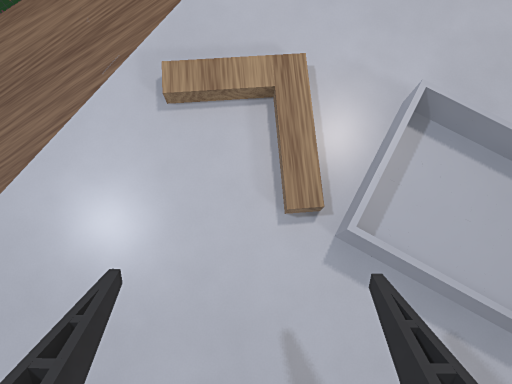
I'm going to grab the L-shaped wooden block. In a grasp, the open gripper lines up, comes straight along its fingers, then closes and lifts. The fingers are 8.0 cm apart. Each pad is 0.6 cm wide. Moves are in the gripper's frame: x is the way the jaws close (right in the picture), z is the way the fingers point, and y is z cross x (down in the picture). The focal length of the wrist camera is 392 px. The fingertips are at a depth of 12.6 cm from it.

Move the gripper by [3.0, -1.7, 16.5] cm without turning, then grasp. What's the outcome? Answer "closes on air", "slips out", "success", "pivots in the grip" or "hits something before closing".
success
